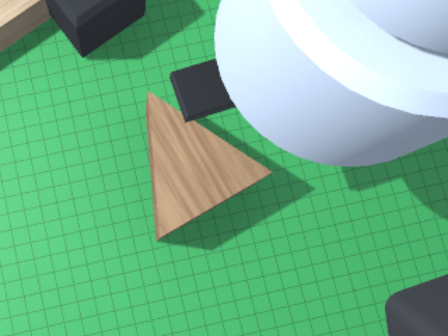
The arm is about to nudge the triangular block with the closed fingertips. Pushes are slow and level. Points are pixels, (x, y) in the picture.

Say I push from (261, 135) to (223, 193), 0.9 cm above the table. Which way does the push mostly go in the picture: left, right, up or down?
down

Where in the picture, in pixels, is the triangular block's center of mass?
(189, 172)

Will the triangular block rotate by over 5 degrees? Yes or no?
Yes
